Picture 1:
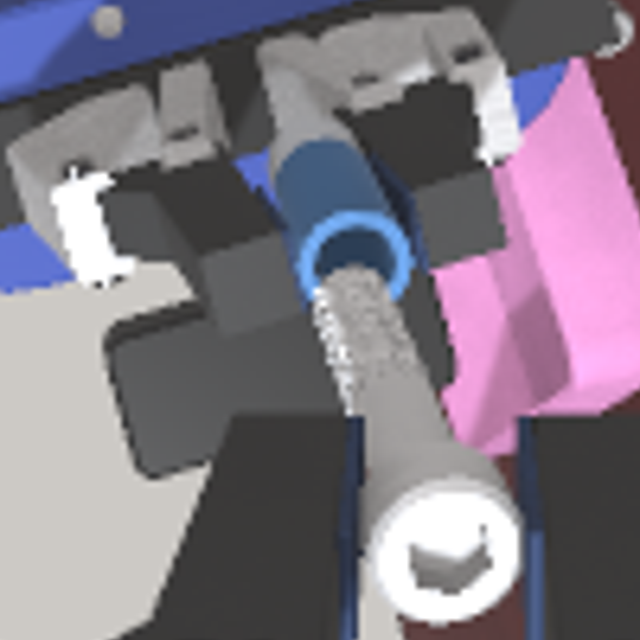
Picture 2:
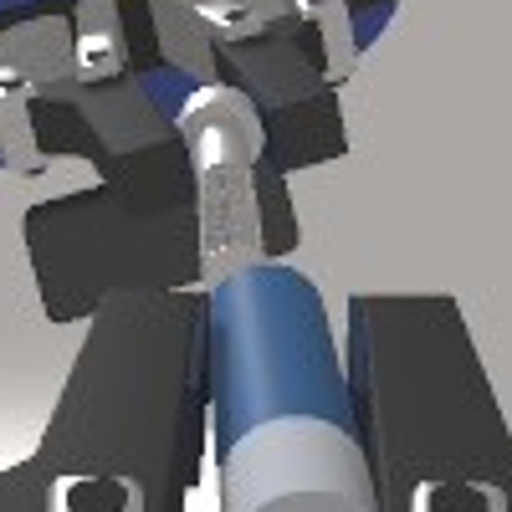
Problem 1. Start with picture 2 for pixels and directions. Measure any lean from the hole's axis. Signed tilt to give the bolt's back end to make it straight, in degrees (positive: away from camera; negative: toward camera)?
+3°
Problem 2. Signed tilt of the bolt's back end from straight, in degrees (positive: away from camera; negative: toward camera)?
-3°
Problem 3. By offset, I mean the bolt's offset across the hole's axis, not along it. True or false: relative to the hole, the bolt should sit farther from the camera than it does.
False
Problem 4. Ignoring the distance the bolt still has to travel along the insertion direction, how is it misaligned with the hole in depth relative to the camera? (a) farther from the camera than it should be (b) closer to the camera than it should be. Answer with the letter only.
a
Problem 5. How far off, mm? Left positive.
3 mm
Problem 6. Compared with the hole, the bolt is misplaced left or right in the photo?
Left
